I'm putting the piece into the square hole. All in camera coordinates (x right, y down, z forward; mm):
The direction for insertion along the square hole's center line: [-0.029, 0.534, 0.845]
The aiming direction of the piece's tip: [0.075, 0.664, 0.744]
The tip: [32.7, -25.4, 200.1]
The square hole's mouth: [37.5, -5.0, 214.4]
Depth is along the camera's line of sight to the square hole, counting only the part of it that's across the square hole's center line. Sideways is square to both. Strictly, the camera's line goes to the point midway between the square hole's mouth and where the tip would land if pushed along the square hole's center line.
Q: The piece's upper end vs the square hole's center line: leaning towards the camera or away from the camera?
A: away
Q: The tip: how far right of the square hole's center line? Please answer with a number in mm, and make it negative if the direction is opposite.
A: -8.2
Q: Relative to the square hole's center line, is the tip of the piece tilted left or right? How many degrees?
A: 9° right
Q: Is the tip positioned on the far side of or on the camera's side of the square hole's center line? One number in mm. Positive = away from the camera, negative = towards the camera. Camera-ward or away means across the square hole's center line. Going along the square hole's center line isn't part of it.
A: +7.5
